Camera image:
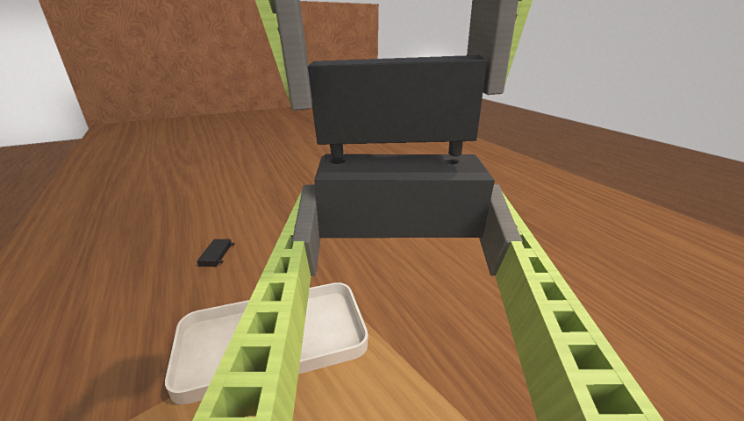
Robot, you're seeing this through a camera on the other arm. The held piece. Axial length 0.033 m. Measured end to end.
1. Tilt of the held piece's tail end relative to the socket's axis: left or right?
left

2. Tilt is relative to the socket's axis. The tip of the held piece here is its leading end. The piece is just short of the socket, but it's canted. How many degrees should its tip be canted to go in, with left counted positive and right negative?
+3°

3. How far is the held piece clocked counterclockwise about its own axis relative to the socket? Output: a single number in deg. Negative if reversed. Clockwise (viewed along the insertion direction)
-3

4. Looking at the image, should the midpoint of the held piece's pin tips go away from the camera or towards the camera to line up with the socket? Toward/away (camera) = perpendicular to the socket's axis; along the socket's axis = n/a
away

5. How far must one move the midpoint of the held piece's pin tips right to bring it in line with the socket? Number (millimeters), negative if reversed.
0

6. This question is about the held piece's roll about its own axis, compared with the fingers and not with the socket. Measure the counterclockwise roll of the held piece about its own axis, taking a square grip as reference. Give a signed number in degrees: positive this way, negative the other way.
-11

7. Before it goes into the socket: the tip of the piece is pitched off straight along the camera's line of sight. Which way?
Away from the lens

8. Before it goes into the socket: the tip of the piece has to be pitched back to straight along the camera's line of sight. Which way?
Toward the lens
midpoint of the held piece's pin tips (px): (395, 155)
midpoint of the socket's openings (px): (394, 160)
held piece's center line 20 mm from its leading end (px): (395, 102)
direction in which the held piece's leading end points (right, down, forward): [0.04, 0.84, 0.54]
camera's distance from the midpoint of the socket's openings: 13.5 cm
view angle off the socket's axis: 68°
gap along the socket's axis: 3 mm
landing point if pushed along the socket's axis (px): (395, 164)
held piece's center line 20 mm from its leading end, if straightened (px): (398, 101)
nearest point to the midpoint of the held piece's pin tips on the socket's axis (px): (394, 152)
